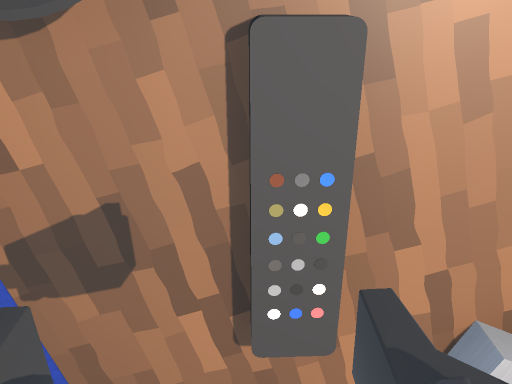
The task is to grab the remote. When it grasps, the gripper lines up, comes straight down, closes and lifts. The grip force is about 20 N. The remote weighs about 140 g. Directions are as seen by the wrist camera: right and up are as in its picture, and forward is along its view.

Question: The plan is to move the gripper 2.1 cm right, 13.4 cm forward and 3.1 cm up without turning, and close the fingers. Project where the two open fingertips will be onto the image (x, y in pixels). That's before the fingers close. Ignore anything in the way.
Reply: (216, 191) and (336, 185)

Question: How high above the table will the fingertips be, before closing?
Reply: 0.8 cm

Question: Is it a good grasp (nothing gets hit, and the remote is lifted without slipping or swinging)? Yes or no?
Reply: No

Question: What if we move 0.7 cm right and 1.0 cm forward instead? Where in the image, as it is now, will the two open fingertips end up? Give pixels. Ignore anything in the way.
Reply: (97, 333) and (376, 319)
